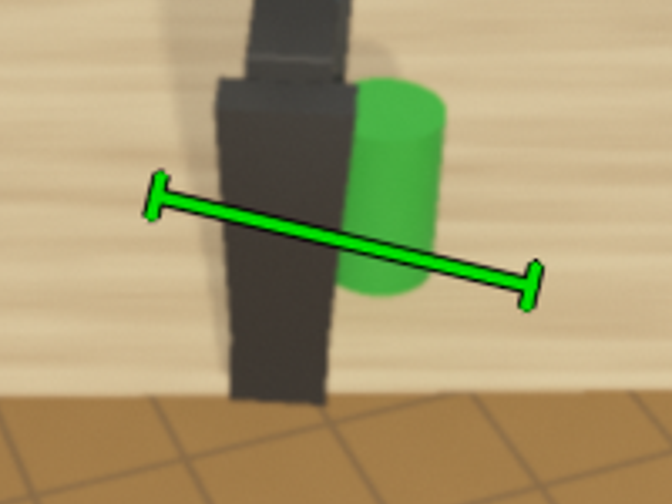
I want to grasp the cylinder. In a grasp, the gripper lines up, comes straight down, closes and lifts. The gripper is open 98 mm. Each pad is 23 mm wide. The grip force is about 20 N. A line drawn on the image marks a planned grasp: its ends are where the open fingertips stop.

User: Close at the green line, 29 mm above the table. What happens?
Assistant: The fingers miss it, and close on air.
